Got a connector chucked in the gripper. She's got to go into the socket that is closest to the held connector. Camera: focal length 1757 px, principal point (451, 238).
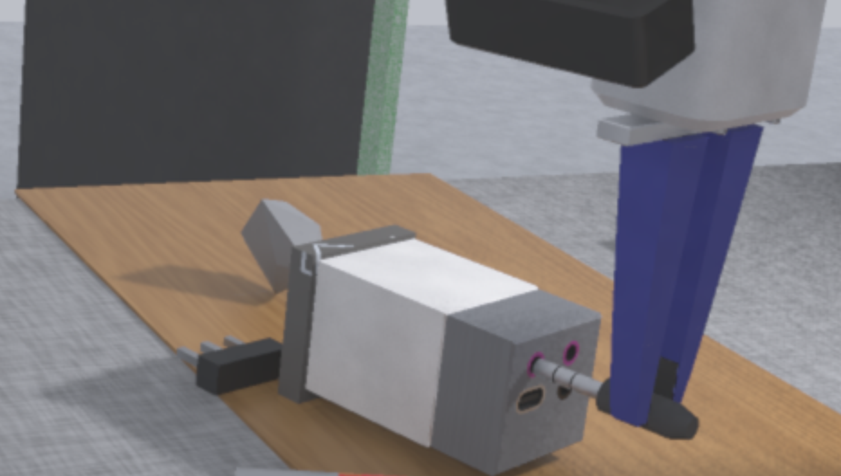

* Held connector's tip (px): (536, 366)
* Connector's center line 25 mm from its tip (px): (594, 389)
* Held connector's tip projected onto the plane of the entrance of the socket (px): (534, 365)
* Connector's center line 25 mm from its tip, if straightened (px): (593, 390)
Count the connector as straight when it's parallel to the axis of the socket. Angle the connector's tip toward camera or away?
away
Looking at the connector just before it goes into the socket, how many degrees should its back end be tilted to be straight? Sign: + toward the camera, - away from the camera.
+1.6°
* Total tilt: 1.9°
